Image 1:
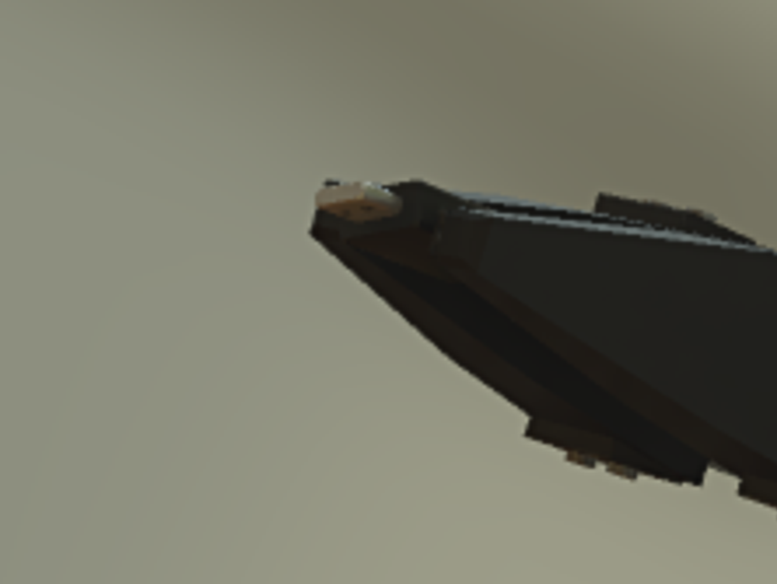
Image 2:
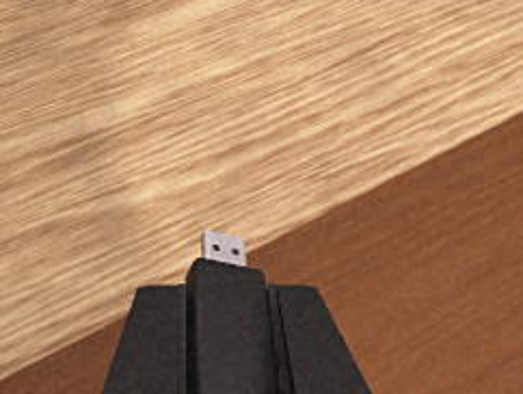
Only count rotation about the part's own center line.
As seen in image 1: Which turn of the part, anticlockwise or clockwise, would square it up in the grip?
Clockwise
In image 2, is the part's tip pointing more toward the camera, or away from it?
Away
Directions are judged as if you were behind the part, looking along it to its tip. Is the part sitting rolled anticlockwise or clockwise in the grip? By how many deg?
Clockwise, 18°
